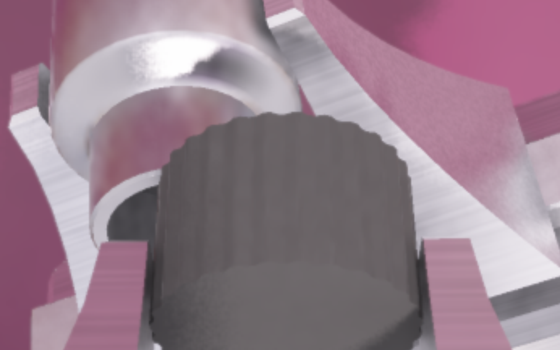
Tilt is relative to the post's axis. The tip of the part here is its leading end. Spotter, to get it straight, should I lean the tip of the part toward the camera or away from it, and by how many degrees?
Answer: Away from the camera, 4°
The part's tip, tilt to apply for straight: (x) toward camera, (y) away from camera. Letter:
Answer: y
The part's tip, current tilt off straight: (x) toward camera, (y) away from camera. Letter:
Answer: x
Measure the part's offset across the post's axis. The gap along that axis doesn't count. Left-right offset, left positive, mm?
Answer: -11 mm
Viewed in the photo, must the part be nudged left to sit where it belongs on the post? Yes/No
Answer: Yes
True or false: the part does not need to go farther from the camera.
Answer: False
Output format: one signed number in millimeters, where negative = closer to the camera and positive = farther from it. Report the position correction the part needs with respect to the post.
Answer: 8
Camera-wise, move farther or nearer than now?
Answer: Farther
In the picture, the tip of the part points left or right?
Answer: right
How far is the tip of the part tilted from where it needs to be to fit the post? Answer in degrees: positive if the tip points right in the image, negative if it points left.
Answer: +6°
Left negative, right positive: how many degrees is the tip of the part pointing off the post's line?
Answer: 6°
